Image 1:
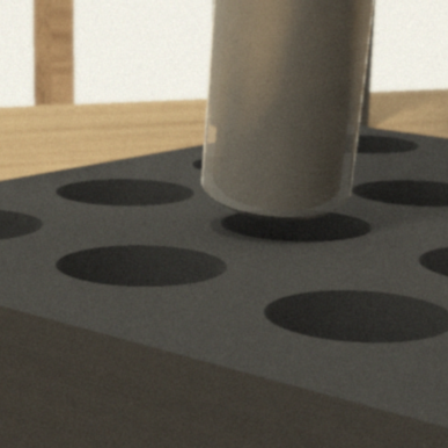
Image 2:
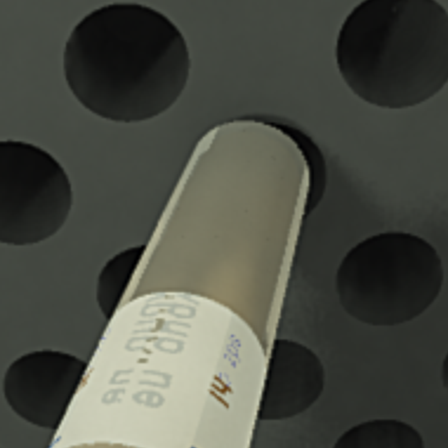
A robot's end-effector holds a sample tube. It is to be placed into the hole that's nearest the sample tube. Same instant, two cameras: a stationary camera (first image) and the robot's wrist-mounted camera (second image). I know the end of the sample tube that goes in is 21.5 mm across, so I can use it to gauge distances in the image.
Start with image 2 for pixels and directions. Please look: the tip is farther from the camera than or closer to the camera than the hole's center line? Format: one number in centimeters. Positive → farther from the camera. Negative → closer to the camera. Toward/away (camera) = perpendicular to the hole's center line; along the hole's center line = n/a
-0.40
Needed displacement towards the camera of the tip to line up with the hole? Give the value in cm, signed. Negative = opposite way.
-0.40
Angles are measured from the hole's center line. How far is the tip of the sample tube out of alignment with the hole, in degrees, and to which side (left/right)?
12 degrees, right
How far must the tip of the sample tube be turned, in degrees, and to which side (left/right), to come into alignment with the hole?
12 degrees, left
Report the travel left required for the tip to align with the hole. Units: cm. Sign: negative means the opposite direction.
-0.31
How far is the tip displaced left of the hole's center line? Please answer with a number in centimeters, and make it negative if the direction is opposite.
0.31
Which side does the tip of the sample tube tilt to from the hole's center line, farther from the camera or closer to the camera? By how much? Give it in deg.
0°
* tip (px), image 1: (275, 192)
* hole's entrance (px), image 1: (296, 224)
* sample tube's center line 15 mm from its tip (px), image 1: (284, 92)
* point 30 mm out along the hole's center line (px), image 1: (304, 15)
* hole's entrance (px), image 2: (267, 178)
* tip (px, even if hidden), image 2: (249, 173)
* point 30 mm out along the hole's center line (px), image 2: (280, 260)
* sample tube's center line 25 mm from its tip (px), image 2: (224, 245)
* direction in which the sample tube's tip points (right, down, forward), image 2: [0.22, -0.55, 0.81]
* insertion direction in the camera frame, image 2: [0.01, -0.53, 0.85]
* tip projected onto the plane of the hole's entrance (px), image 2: (248, 160)
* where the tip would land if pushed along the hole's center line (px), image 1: (274, 229)
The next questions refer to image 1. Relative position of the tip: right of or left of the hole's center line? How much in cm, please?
0.32 cm left
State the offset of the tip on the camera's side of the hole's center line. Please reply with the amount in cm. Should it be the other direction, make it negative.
0.40
